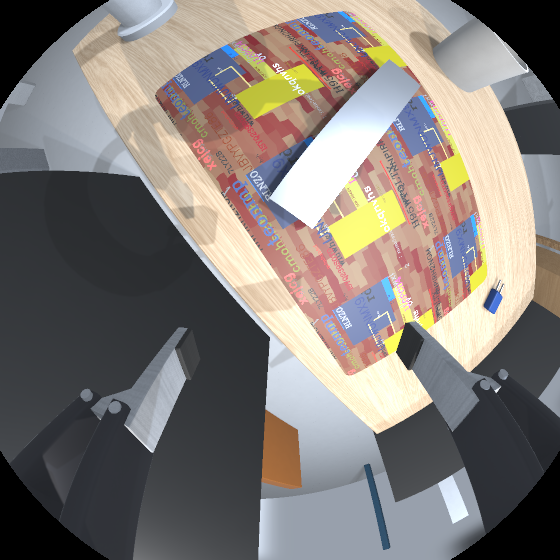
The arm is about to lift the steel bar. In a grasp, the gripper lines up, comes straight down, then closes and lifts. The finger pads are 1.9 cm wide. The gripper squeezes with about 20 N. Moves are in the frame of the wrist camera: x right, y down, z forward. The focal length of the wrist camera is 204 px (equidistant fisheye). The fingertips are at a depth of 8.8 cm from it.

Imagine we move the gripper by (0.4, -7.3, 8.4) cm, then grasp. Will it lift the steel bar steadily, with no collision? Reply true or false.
false
